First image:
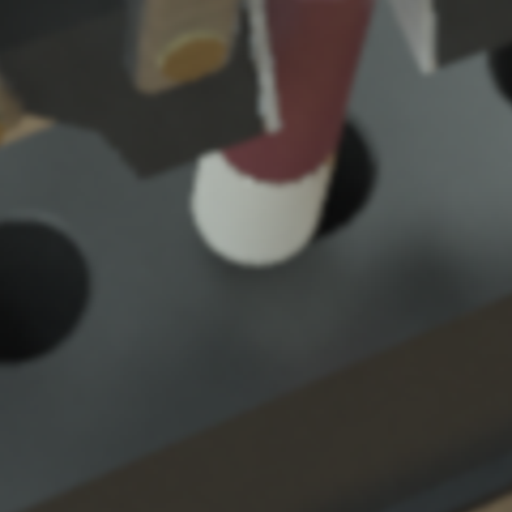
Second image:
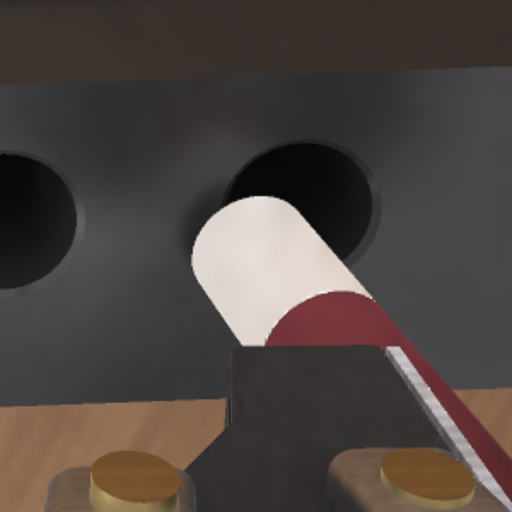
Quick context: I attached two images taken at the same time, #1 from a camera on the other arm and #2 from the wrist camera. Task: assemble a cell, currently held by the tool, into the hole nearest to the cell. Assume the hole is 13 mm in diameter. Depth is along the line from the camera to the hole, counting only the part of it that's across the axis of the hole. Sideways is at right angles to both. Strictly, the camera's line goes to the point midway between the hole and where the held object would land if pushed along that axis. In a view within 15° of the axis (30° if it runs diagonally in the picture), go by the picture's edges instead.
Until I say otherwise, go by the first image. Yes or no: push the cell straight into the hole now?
No. Swing the cell's back end 10° left and 4° to the far side, pivoting on its tip. Move the cell 4.0 mm right and 3.5 mm to the far side. Then guide it straight in.
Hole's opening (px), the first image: [297, 168]
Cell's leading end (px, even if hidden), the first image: [255, 206]
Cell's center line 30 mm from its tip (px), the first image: [296, 30]
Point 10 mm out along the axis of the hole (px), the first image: [289, 108]
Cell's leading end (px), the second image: [247, 246]
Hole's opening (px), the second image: [300, 214]
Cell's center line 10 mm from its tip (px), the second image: [298, 312]
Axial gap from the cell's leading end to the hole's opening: 1.0 mm
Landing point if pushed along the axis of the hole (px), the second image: [244, 241]
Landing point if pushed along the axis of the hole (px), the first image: [256, 212]
